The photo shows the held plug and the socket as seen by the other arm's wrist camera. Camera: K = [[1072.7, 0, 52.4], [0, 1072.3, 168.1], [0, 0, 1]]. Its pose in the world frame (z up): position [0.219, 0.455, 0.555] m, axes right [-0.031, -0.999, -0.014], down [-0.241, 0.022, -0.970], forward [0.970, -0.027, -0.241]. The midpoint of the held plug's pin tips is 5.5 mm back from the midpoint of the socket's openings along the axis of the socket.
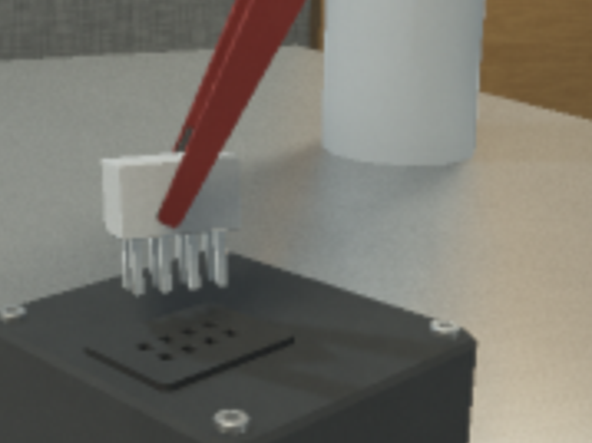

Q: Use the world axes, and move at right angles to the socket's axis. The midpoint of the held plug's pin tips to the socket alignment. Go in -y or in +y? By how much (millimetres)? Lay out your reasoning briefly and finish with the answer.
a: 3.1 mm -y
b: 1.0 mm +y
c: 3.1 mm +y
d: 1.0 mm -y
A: Move right ≈ 2.6 mm, along [-0.15, -0.99, 0.00]
Move away from the camera ≈ -10.5 mm, along [0.99, -0.15, 0.00]
y: 2.6 × -0.99 + -10.5 × -0.15 = -1.0 mm
=> d
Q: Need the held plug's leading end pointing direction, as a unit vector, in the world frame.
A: [-0.14, -0.04, -0.99]
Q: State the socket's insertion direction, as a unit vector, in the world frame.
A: [0.00, 0.00, -1.00]
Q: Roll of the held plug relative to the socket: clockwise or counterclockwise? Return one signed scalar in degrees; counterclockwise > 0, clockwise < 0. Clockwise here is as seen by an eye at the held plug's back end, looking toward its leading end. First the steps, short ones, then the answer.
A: Across its leading end, its midline runs from (129, 291) to (220, 281)
Matched to the socket, that would run from (140, 295) to (209, 278)
So it's rolled about 25° clockwise
=> -25
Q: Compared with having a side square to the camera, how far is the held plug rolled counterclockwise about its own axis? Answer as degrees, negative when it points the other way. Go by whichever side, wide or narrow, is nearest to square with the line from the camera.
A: 18
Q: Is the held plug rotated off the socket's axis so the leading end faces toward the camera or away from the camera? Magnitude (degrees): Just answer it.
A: Toward, 7 degrees
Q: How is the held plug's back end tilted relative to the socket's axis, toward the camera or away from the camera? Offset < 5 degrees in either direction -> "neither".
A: Away
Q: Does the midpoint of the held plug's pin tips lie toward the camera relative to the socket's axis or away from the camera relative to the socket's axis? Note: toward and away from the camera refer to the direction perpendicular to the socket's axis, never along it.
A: Away
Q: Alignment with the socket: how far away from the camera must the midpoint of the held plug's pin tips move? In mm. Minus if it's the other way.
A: -10.5
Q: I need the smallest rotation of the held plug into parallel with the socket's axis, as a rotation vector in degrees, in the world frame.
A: [3, -8, 0]
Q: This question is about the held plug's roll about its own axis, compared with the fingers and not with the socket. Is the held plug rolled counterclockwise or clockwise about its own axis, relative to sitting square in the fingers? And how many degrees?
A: Counterclockwise, 18 degrees
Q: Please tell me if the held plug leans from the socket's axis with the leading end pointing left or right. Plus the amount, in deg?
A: Right, 4 degrees
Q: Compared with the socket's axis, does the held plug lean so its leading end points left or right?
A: Right
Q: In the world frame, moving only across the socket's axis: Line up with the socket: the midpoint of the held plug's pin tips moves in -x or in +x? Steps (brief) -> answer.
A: Move right ≈ 2.6 mm, along [-0.15, -0.99, 0.00]
Move away from the camera ≈ -10.5 mm, along [0.99, -0.15, 0.00]
x: 2.6 × -0.15 + -10.5 × 0.99 = -10.8 mm
=> -x
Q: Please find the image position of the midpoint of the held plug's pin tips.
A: (175, 286)
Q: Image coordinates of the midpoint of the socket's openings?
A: (189, 339)
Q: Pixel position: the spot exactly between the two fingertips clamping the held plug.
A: (165, 211)
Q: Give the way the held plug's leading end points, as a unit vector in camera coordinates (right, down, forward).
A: [0.06, 0.99, 0.11]
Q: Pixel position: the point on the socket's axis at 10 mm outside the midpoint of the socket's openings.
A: (190, 282)
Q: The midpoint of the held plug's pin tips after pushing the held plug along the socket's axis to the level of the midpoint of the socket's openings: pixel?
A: (175, 315)
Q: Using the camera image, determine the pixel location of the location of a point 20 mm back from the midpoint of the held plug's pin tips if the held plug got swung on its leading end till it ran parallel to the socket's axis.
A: (177, 176)
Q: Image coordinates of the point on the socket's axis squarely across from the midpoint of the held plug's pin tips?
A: (190, 308)
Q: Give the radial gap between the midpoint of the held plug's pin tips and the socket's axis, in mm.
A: 10.8 mm
